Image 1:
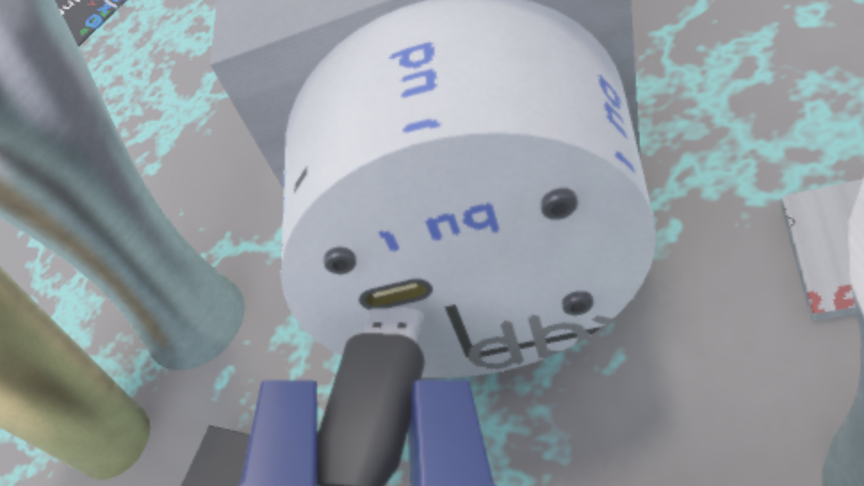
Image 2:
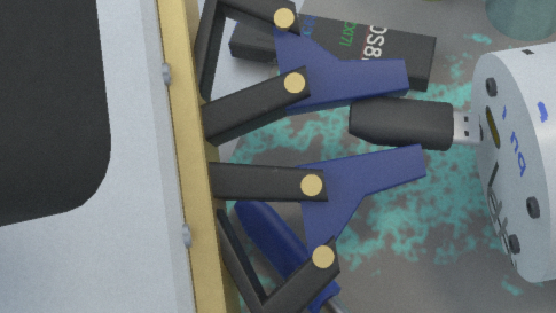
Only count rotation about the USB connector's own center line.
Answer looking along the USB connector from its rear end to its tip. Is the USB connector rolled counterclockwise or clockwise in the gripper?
Counterclockwise
